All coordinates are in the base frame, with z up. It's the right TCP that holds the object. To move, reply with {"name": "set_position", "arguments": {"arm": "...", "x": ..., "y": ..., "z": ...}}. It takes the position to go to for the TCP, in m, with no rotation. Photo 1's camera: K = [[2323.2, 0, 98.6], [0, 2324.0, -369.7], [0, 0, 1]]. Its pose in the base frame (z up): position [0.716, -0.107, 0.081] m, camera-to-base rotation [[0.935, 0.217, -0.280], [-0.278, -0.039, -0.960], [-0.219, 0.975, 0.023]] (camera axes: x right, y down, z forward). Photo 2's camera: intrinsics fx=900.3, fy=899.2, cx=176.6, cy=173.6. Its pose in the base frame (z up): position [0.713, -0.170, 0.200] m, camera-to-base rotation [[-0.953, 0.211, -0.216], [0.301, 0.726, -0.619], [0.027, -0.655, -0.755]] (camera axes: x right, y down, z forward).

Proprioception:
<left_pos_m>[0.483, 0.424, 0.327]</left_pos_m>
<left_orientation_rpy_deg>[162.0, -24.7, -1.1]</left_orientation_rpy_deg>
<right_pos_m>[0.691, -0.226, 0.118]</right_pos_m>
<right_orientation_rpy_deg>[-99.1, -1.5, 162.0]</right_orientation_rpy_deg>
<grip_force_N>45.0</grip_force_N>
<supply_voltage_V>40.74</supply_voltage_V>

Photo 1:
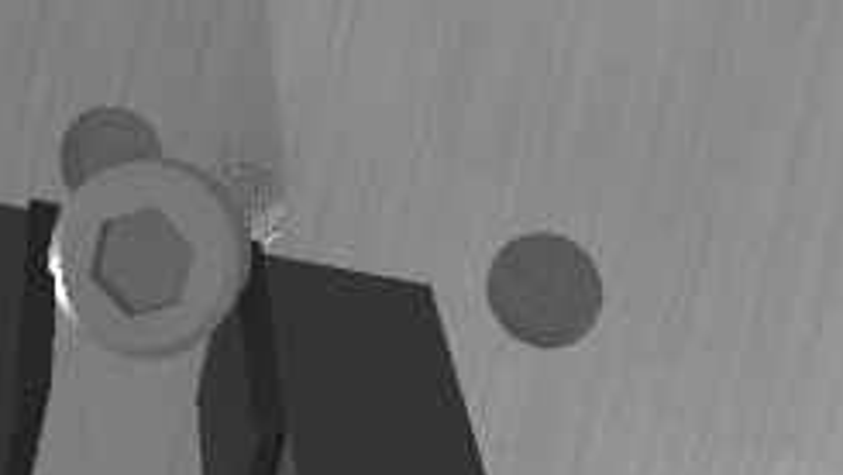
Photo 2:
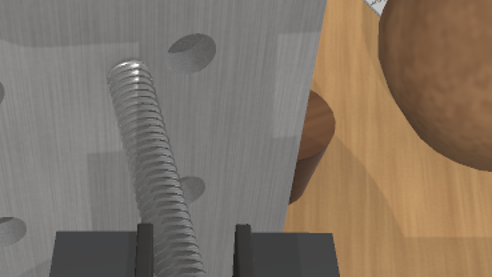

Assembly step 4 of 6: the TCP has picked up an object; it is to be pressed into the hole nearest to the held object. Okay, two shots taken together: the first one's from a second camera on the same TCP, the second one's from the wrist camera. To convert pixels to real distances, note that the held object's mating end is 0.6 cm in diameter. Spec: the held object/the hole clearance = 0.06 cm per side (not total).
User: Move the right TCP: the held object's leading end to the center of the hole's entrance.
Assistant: {"name": "set_position", "arguments": {"arm": "right", "x": 0.682, "y": -0.227, "z": 0.118}}
